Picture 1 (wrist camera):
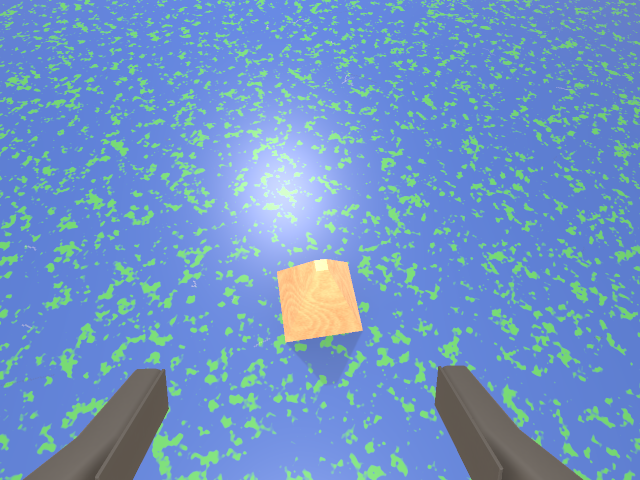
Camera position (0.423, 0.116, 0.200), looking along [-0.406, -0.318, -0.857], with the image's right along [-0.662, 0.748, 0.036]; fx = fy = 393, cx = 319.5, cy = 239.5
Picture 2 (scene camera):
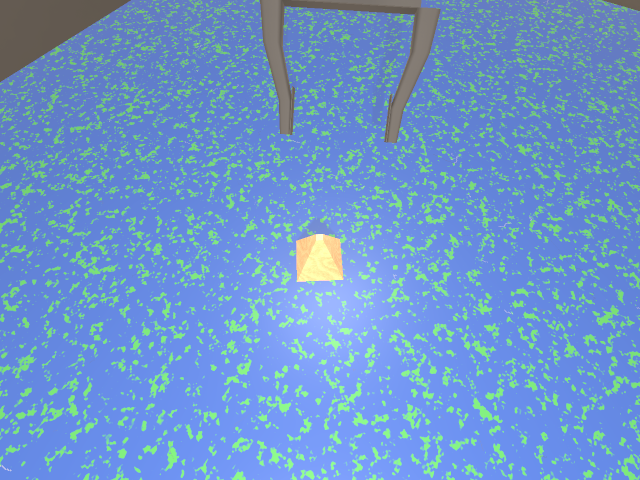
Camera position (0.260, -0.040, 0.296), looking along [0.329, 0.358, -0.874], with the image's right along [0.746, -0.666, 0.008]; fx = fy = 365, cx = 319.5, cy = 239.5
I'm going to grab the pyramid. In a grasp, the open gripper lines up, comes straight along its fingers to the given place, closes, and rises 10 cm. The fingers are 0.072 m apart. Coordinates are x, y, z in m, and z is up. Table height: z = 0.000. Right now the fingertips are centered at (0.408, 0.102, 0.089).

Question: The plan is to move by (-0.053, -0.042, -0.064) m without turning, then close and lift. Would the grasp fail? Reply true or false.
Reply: false

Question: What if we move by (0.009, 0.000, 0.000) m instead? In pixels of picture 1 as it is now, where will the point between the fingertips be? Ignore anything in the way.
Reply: (280, 414)

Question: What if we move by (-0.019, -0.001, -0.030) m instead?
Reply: (338, 358)
